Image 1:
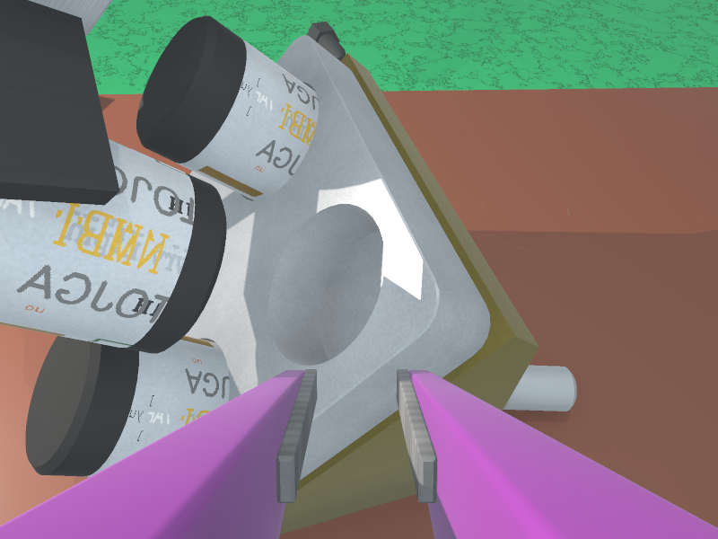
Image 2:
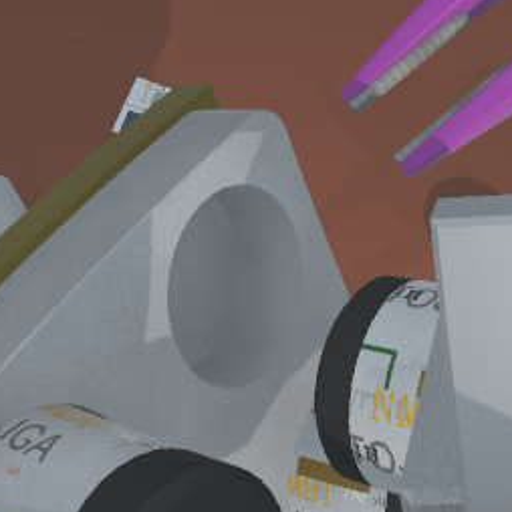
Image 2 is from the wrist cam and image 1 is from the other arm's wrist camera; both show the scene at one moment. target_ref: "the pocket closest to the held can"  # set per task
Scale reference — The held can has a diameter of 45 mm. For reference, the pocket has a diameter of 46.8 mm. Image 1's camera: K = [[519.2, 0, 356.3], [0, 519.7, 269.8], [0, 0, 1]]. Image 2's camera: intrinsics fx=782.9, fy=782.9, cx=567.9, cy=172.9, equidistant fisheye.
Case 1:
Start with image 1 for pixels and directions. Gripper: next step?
Tilt the held can's back end 2° to the near side, pivoting on its leading end. Move the held can 0.009 m toward the top of the picture and 0.014 m to the near side. Then push it straight in.
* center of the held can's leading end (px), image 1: (182, 267)
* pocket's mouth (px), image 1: (320, 281)
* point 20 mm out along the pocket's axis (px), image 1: (263, 259)
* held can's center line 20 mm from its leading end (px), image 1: (103, 242)
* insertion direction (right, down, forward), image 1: [0.68, 0.30, 0.67]
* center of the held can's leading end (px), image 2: (369, 377)
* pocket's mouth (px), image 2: (240, 287)
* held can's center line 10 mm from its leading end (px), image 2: (410, 386)
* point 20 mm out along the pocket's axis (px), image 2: (310, 298)
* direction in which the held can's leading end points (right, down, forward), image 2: [-0.95, -0.08, 0.30]
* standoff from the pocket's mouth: 0.033 m
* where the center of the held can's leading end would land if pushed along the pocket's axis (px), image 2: (254, 354)
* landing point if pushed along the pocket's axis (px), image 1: (281, 301)
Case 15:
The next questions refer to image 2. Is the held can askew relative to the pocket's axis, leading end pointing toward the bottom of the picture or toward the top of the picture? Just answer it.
up
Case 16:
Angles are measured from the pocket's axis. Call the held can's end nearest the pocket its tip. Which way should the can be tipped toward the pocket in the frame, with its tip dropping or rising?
dropping
